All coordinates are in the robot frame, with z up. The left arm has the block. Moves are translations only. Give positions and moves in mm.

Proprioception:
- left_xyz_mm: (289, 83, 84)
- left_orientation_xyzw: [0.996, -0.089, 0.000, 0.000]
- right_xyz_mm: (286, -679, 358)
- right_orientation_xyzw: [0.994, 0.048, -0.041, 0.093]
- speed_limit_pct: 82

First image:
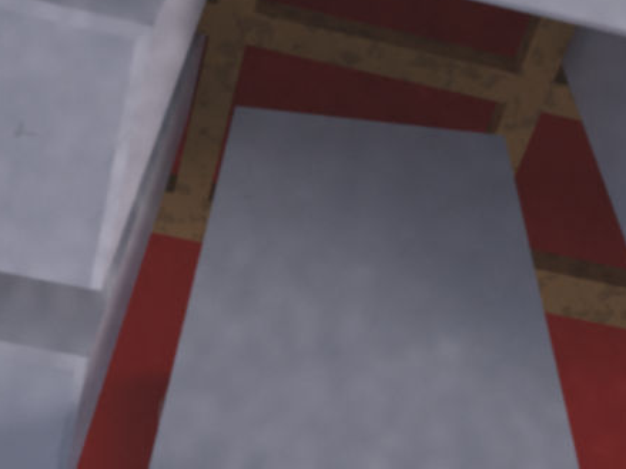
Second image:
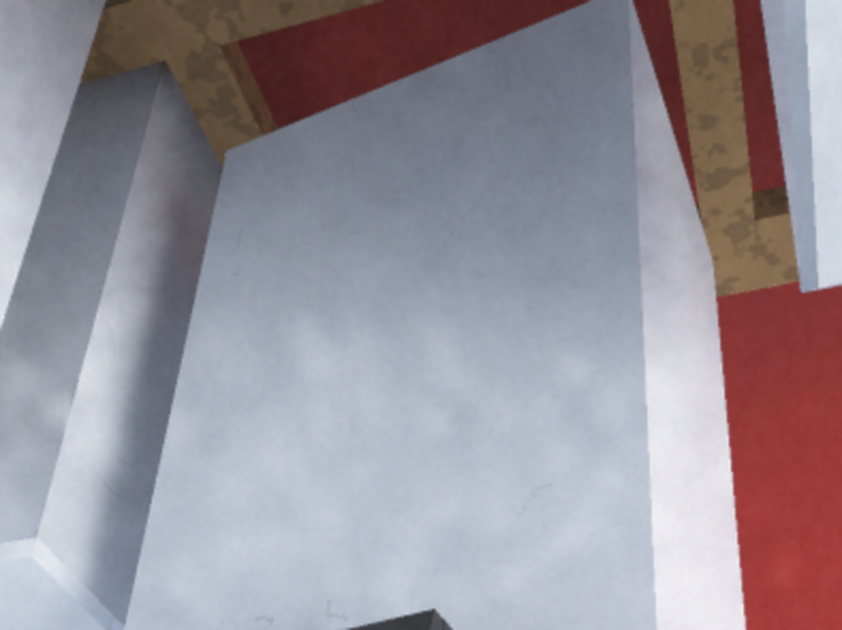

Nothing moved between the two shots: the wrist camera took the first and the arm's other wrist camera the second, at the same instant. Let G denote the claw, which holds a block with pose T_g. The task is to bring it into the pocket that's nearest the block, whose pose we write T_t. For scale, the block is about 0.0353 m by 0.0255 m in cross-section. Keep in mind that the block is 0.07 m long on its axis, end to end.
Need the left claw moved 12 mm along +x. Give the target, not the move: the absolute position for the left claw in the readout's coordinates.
(301, 83, 84)
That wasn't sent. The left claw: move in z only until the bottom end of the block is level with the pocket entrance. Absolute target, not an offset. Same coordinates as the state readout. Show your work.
Now at (289, 83, 84)
Move by (0, 0, -9)
x: 289 + 0 = 289
y: 83 + 0 = 83
z: 84 - 9 = 75
So: (289, 83, 75)
